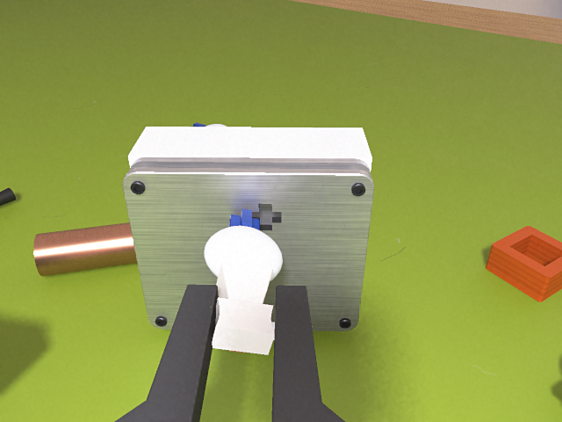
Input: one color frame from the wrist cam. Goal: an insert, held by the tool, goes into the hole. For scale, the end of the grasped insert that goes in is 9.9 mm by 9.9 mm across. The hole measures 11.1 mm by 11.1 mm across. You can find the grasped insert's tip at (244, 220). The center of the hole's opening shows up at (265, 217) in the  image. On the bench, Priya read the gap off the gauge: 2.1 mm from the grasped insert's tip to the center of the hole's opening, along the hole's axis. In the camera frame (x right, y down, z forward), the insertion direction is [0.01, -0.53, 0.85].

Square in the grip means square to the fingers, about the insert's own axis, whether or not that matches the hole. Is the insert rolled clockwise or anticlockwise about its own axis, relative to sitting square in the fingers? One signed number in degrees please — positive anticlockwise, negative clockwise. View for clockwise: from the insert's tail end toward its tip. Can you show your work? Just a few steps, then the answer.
Across its tip, its midline runs from (230, 218) to (257, 222)
Square in the fingers, that would run from (230, 220) to (257, 220)
So it's rolled about 14° clockwise
Answer: -14

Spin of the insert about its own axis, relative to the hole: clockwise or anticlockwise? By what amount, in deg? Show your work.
Across its tip, its midline runs from (230, 218) to (257, 222)
Matched to the hole, that would run from (230, 220) to (257, 220)
So it's rolled about 14° clockwise
Answer: Clockwise, 14°

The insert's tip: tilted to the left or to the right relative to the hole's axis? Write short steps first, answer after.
Tip at (244, 220)
50 mm back along its center line: (242, 327)
If it were straight, that would be at (229, 326)
The difference has a component of 13.0 px to the right
At about 3.84 px/mm, that's 13.0 / 3.84 = 3.4 mm
Its tail end leans asin(3.4 / 50) = 4° that way, so its tip points to the left
Answer: Left

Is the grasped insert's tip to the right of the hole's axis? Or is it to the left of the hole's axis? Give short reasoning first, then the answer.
Tip at (244, 220), hole at (265, 217)
Gap along the axis ≈ 2.1 mm
Pushed straight in, it lands at (244, 217)
Its miss has a component of 20.8 px to the left
Scale that way ≈ 2.86 px/mm
Offset = 20.8 / 2.86 = 7.3 mm
Answer: Left

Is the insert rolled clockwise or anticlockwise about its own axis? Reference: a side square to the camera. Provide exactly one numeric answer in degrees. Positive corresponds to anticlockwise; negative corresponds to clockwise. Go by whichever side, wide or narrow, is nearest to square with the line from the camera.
-11
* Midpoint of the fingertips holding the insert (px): (247, 298)
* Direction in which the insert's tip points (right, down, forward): [-0.06, -0.54, 0.84]
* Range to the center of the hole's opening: 17.3 cm
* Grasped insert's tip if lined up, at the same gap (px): (265, 220)
